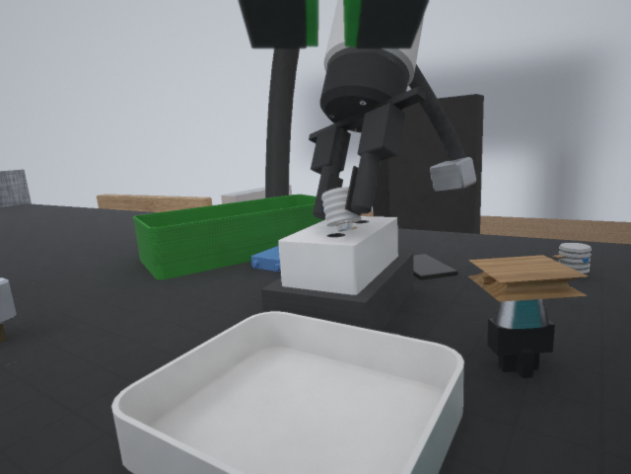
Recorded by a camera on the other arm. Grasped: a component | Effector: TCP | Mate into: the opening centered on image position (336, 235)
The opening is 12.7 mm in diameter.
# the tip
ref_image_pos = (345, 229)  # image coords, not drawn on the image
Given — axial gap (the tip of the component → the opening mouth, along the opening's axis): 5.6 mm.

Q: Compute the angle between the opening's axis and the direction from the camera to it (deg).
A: 77
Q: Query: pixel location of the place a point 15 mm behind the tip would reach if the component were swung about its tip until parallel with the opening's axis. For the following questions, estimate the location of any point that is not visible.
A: (344, 208)
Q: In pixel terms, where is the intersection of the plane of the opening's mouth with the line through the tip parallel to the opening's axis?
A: (346, 237)
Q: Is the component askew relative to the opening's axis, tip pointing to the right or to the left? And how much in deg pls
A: 8 deg right
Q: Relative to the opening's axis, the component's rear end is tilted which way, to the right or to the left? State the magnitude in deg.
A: 8 deg left
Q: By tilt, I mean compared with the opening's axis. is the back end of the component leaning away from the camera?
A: yes
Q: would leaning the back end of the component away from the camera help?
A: no
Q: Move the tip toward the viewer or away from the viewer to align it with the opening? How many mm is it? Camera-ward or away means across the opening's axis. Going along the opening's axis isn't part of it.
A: Hard to tell from this view: probably between 1.0 mm toward and 13.0 mm away. I'd look again from closer, or from another side.
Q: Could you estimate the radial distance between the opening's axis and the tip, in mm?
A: 11.2
